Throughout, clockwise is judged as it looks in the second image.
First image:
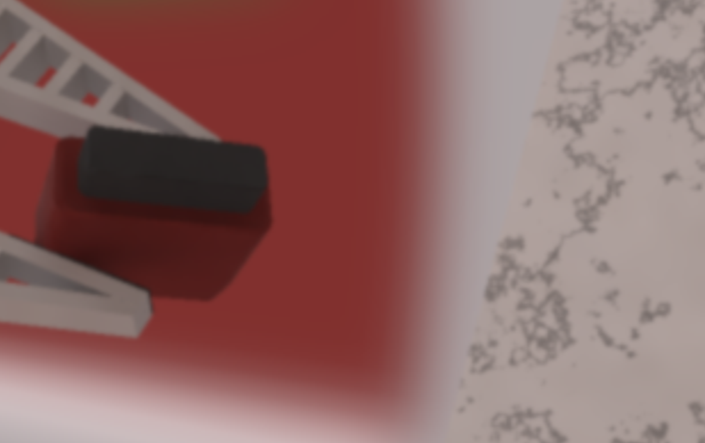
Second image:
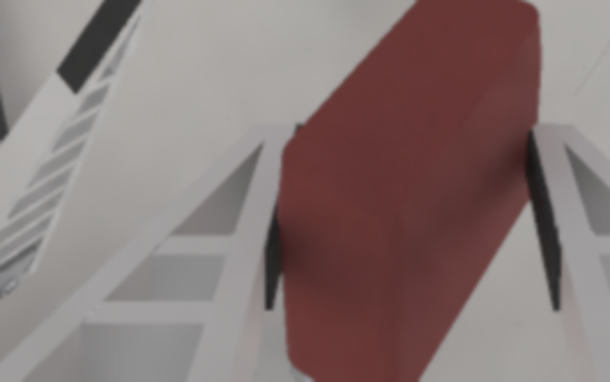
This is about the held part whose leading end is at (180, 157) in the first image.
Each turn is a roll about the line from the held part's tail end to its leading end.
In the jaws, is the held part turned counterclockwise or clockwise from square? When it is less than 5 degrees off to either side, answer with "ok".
clockwise

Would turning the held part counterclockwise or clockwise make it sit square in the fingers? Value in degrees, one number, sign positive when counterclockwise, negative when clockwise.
31.2
